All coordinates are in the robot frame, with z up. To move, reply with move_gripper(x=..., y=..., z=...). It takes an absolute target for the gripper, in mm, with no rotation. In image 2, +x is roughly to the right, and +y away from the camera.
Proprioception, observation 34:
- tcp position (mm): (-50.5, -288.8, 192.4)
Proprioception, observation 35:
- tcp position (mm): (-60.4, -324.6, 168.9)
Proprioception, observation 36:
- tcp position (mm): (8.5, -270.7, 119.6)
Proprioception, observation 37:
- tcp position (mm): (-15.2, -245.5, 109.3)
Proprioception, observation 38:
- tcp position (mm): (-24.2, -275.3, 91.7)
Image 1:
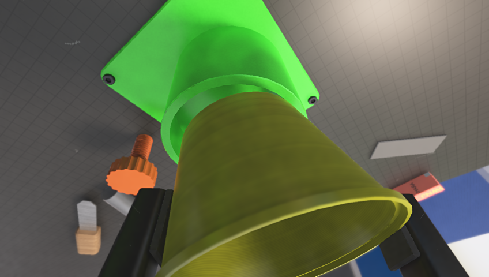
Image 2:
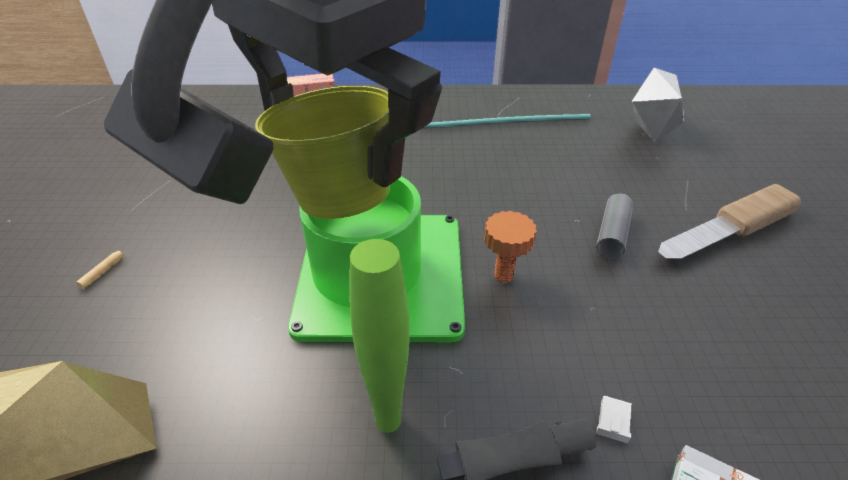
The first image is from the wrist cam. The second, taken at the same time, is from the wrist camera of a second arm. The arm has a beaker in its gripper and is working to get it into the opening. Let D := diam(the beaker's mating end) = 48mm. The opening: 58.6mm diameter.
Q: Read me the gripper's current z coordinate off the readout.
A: 91.7
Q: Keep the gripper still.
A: move_gripper(x=-24.2, y=-275.3, z=91.7)
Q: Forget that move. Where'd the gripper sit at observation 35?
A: (-60.4, -324.6, 168.9)
